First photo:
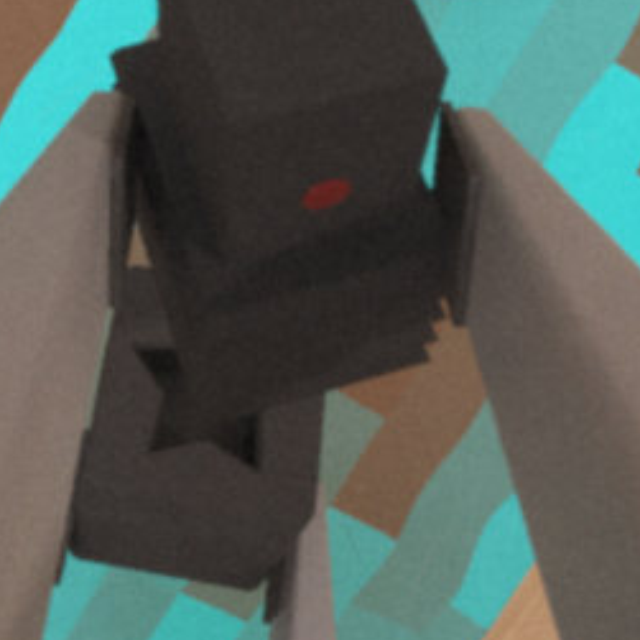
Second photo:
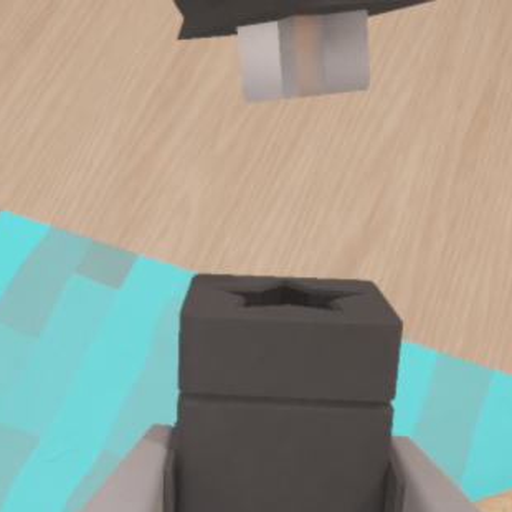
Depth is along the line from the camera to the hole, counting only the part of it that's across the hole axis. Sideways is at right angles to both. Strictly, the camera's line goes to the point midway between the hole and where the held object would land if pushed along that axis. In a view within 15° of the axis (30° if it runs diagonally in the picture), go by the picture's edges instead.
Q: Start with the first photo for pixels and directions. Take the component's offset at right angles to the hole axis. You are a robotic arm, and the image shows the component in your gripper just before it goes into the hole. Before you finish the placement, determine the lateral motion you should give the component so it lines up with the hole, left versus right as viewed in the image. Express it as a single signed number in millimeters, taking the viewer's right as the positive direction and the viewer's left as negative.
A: -1.1 mm
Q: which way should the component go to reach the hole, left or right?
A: left
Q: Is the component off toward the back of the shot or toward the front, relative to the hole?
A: Toward the back
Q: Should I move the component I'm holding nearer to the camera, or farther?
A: I should move it nearer.
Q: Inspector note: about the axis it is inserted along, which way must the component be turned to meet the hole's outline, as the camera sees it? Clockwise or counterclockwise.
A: clockwise
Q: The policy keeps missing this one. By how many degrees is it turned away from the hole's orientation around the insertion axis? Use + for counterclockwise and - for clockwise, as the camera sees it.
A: 25°
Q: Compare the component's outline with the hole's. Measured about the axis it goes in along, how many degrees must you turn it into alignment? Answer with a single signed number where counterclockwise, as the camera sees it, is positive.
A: -25 degrees
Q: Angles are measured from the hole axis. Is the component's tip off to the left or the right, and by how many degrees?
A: The right, 7°
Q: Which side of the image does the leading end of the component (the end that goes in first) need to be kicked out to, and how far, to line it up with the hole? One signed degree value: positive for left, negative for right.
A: 7°
